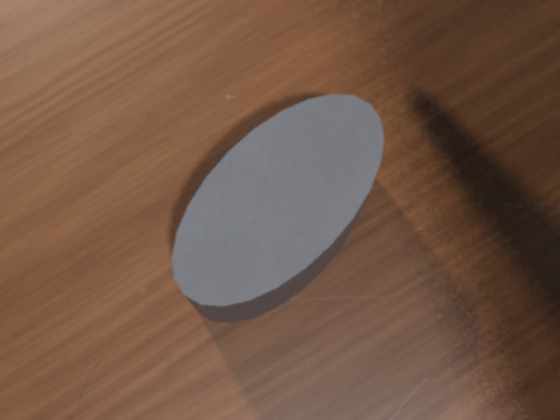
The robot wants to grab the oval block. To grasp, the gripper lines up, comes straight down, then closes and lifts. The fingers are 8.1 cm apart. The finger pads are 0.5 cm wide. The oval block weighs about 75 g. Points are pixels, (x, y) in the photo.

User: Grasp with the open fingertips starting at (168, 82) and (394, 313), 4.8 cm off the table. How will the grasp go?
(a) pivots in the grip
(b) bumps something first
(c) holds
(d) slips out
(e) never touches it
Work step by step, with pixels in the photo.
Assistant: Way in: clear.
Between the pads: nothing. They close 0.3 cm short of it.
Answer: e
